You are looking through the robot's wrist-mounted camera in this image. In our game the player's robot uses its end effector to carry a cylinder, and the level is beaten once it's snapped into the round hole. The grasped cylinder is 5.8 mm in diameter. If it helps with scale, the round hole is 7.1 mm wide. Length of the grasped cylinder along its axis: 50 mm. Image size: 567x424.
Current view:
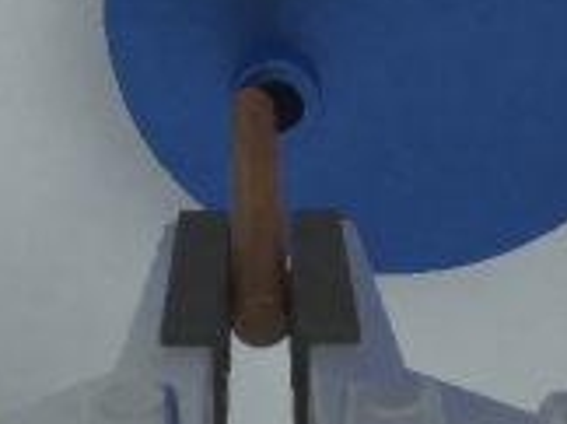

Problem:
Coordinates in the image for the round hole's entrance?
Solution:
(276, 107)
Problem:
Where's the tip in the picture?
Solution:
(250, 107)
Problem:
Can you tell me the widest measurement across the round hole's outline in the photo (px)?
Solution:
56 px
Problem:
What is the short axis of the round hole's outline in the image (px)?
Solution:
52 px
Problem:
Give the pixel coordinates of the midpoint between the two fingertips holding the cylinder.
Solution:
(259, 274)
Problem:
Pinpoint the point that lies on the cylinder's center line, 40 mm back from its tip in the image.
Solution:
(258, 271)
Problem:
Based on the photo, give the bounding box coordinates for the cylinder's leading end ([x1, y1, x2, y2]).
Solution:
[227, 86, 273, 128]
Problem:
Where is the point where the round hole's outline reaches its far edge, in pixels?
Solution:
(277, 133)
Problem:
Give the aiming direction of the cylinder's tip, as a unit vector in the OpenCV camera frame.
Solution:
[-0.04, -0.41, 0.91]
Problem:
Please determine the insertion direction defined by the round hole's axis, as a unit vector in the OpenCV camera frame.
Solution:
[-0.02, -0.38, 0.93]
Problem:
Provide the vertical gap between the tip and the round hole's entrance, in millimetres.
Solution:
0.3 mm
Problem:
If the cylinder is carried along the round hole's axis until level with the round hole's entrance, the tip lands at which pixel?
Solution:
(250, 106)
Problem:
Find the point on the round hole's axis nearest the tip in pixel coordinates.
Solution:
(276, 108)
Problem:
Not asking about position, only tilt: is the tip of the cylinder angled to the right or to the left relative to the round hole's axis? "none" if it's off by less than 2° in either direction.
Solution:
none
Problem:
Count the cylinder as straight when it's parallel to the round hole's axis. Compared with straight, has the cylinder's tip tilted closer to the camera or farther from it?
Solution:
Closer to the camera.
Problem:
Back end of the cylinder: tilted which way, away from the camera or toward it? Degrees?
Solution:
Away from the camera, 2°
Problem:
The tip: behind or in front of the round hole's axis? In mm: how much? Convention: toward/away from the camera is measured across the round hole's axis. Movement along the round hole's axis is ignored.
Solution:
in front, 0.1 mm
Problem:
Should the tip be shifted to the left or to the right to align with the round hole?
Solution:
right
